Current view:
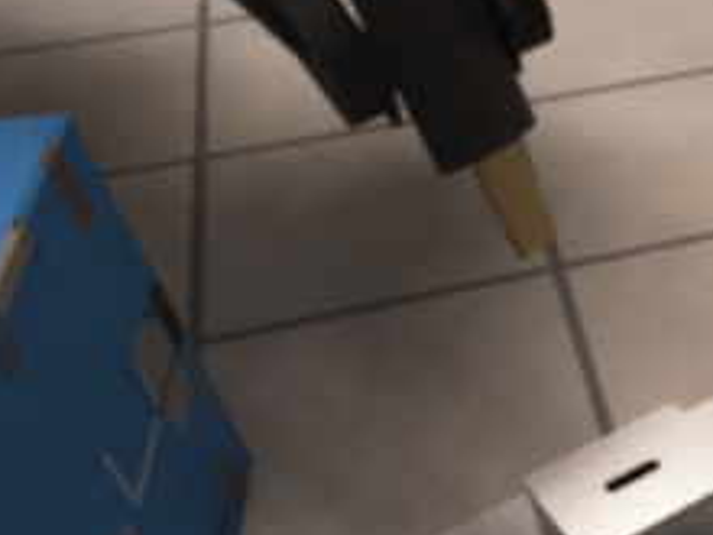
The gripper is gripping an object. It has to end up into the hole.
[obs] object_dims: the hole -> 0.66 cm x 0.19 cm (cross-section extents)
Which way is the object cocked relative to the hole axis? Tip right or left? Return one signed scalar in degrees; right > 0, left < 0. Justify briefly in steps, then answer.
Tip at (538, 246)
20 mm back along its center line: (450, 66)
If it were straight, that would be at (495, 75)
The difference has a component of 43.3 px left
At about 10.73 px/mm, that's 43.3 / 10.73 = 4.0 mm
Its rear end leans asin(4.0 / 20) = 12° that way, so its tip points right
=> 12

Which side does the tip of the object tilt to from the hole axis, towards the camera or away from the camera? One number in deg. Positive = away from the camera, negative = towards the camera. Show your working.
If it were straight, the object would be seen about 55° from end-on
It's seen about 72° from end-on
Its rear end leans 72 - 55 = 17° away from the camera, so its tip points towards the camera
=> -17

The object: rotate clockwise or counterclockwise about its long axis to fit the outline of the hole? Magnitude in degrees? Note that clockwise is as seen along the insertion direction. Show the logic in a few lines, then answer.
Across its tip, its midline runs from (520, 260) to (556, 232)
Matched to the hole, that would run from (512, 259) to (564, 233)
So it's rolled about 28° counterclockwise
=> clockwise, 28°

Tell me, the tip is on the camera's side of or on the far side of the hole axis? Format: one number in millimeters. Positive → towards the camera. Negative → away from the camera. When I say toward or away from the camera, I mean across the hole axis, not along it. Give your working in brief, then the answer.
Tip at (538, 246), hole at (632, 475)
Gap along the axis ≈ 16.3 mm
Pushed straight in, it lands at (567, 360)
Its miss has a component of 126.2 px away from the camera
Scale that way ≈ 6.07 px/mm
Offset = 126.2 / 6.07 = 20.8 mm
=> -20.8

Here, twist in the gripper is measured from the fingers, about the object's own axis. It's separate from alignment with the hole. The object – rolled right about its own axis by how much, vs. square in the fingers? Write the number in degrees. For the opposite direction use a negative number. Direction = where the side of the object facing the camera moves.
28

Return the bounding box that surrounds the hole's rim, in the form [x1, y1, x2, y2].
[604, 459, 660, 492]

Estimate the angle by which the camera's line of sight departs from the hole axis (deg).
45°

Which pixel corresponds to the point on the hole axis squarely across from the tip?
(606, 360)
